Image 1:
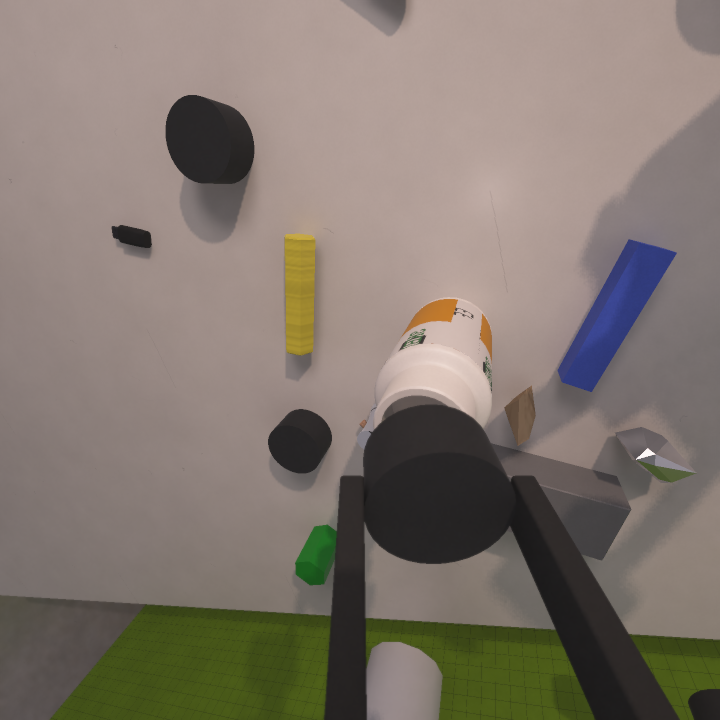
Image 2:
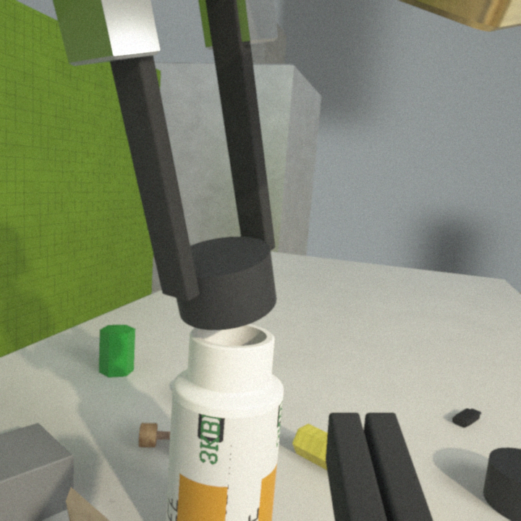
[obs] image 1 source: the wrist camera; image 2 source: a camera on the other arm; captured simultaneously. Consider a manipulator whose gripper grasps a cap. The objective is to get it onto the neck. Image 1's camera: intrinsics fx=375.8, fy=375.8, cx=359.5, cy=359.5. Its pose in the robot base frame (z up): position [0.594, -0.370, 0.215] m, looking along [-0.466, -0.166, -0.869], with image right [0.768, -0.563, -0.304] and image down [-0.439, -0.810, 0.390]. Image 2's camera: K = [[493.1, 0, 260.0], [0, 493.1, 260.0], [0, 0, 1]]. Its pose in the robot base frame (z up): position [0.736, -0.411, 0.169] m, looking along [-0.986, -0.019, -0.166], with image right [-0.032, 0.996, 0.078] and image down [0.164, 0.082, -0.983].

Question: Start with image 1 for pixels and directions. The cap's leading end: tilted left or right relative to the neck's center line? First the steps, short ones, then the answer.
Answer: Leading end at (426, 457)
20 mm back along its center line: (437, 506)
If it were straight, that would be at (414, 503)
The difference has a component of 23.3 px right
At about 3.84 px/mm, that's 23.3 / 3.84 = 6.1 mm
Its tail end leans asin(6.1 / 20) = 18° that way, so its leading end points left
So: Left
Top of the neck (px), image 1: (421, 432)
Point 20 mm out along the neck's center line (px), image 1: (410, 468)
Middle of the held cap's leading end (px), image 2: (228, 304)
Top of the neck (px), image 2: (232, 333)
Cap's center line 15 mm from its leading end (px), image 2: (222, 271)
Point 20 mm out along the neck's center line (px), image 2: (235, 287)
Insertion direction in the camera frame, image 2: [-0.08, 0.98, 0.17]
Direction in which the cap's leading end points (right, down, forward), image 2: [0.12, 0.91, 0.39]
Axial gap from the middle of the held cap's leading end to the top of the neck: 13.1 mm
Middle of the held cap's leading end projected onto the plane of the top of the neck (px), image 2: (226, 335)
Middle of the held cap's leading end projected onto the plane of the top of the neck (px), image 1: (431, 434)
